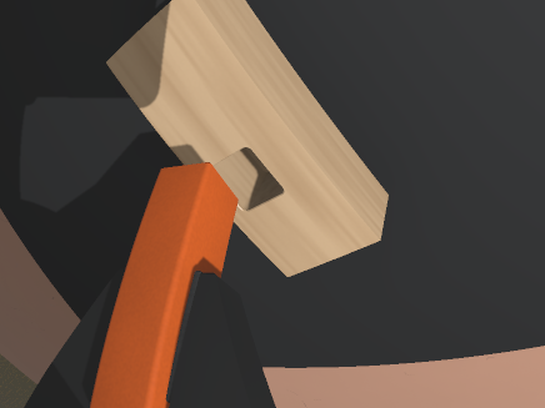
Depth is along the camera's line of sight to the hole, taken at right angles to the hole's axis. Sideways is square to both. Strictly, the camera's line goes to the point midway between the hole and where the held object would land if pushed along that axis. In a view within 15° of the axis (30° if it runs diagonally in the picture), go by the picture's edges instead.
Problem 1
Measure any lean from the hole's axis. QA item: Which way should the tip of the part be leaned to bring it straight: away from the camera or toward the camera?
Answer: The tip should be leaned 10.8° away from the camera.
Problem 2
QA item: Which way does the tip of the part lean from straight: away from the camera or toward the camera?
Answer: The tip leans 10.8° toward the camera.
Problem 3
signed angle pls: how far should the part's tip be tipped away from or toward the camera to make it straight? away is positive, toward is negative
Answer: +10.8°
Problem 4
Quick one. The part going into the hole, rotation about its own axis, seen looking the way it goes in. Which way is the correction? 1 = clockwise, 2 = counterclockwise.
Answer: 2
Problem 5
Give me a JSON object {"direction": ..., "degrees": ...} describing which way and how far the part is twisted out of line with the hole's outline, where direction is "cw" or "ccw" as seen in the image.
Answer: {"direction": "cw", "degrees": 20.5}
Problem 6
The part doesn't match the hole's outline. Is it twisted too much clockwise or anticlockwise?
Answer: clockwise
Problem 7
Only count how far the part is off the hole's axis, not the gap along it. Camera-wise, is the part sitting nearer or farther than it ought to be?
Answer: nearer
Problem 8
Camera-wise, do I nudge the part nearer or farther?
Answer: farther
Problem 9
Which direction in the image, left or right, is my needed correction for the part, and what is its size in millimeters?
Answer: Right, 9.5 mm
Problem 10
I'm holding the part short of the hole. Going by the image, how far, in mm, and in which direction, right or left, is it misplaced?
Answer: 9.5 mm, left
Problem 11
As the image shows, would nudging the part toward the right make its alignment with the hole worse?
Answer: No
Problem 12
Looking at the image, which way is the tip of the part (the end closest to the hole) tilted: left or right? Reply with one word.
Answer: left
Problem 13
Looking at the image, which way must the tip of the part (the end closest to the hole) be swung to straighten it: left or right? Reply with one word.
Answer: right
